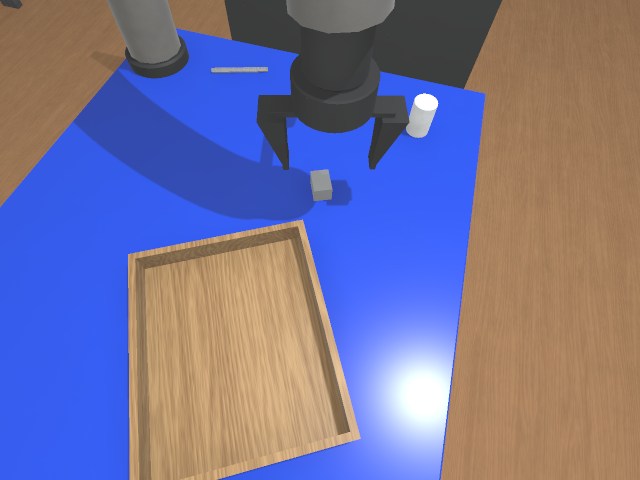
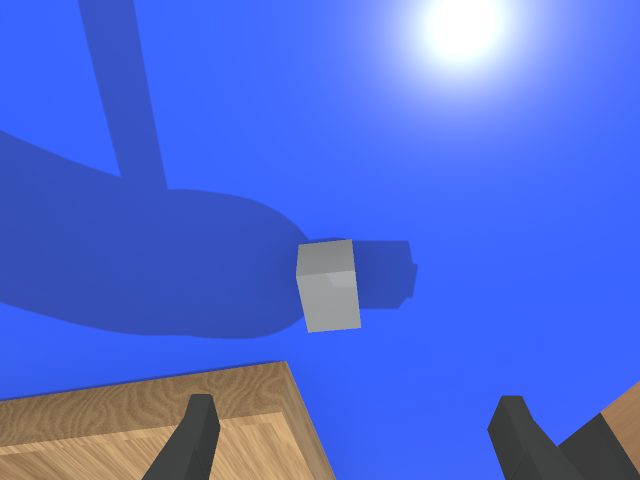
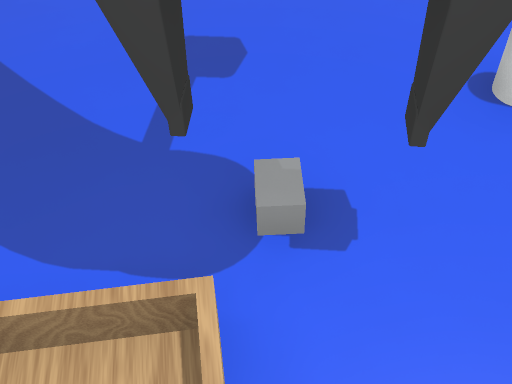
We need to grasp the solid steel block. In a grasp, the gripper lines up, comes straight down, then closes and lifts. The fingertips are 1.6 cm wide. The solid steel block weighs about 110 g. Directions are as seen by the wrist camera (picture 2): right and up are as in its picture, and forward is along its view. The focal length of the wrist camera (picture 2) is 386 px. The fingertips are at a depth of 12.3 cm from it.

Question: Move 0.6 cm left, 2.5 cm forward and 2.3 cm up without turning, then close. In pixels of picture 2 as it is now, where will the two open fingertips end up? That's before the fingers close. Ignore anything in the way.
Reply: (217, 321) and (446, 322)

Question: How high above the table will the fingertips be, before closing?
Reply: 2.8 cm

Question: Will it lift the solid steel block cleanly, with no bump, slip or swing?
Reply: No
